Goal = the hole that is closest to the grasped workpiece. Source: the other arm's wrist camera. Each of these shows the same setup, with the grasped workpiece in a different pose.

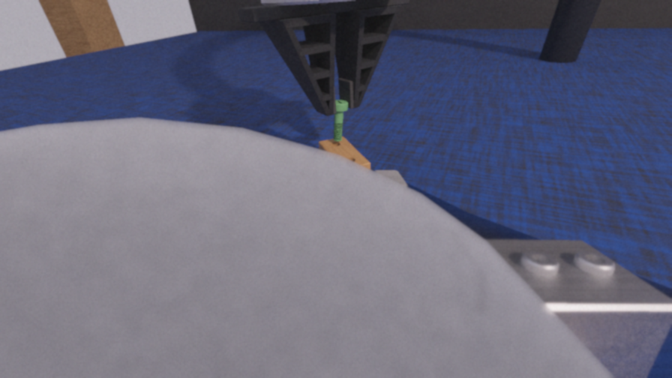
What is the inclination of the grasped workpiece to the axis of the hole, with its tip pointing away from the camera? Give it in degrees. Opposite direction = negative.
-3.7

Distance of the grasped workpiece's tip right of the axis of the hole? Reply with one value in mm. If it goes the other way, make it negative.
1.8

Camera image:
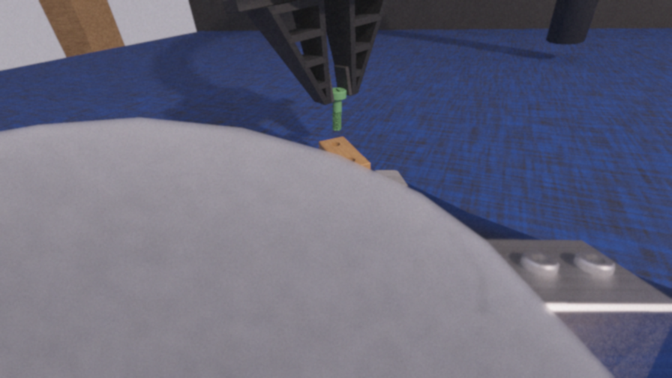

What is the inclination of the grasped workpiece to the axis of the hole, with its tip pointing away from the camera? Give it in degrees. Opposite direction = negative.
-0.4

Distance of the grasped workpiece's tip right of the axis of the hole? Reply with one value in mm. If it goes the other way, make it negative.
1.6
